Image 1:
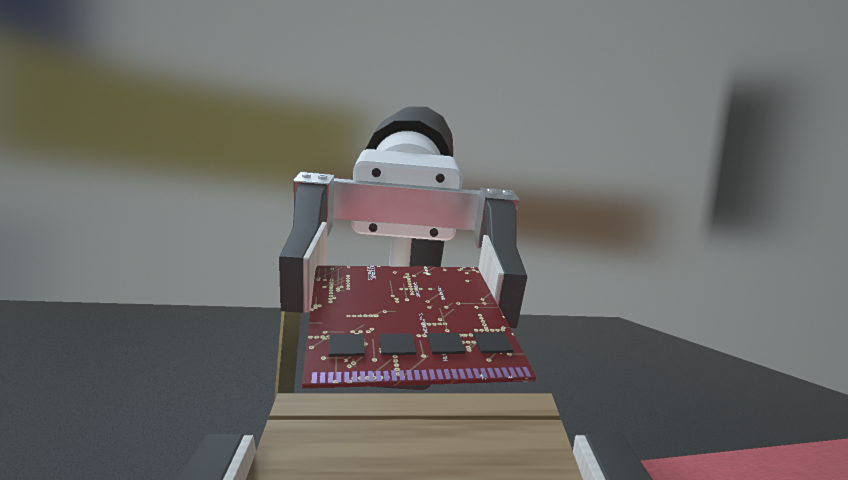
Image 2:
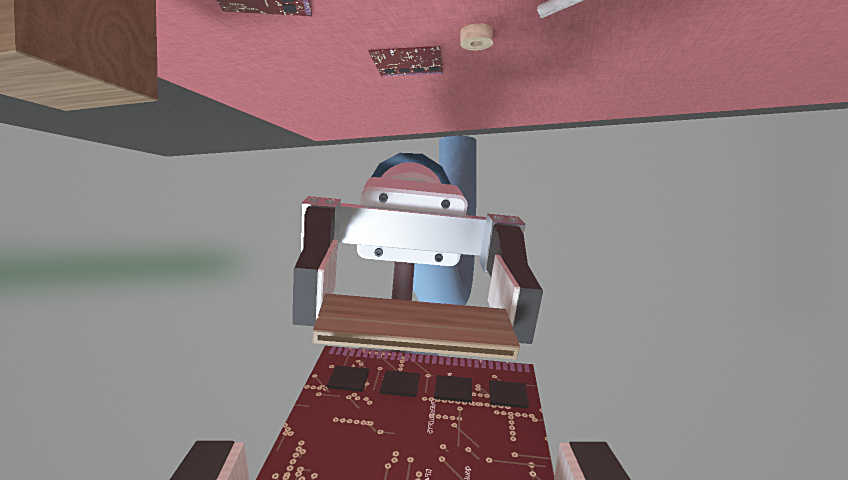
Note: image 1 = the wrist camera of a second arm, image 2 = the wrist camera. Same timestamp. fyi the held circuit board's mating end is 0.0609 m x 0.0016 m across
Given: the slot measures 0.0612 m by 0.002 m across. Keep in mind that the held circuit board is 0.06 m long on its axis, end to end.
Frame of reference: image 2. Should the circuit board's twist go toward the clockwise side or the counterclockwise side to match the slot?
clockwise
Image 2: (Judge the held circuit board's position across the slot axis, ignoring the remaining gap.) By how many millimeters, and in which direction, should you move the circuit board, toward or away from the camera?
1.8 mm away from the camera
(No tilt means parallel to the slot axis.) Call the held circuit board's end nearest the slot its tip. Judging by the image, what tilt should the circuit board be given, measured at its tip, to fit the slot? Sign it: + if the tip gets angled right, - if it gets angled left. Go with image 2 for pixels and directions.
-7.8°
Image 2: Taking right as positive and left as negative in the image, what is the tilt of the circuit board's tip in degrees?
7.8°
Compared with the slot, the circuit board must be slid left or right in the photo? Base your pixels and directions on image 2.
Left
